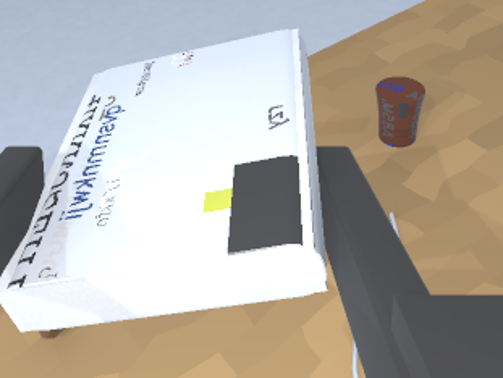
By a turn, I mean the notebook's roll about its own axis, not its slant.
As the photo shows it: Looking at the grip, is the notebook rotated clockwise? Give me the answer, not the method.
No
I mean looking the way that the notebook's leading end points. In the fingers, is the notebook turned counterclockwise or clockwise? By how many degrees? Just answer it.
16.8° counterclockwise
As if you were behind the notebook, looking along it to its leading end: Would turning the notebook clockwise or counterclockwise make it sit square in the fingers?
Clockwise
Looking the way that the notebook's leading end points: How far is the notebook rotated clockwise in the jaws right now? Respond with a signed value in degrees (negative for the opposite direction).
-16.8
